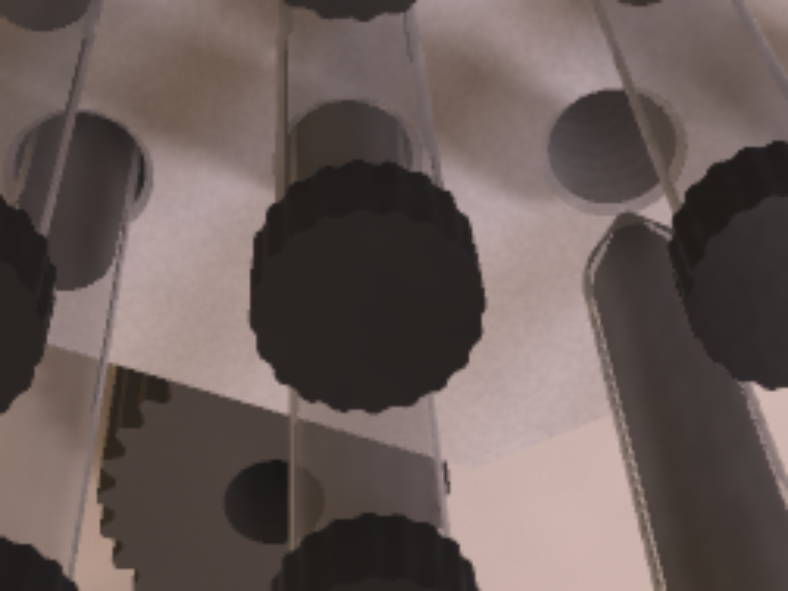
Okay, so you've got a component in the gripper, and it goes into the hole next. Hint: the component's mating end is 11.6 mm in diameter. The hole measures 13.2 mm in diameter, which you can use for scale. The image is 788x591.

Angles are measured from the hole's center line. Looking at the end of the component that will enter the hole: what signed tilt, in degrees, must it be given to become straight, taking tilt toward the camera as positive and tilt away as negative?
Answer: 6.1°
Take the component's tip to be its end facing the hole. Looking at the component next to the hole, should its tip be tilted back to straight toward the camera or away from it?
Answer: Its tip should be tilted back toward the camera.
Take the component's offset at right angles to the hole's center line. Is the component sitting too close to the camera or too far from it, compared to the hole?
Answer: Too far
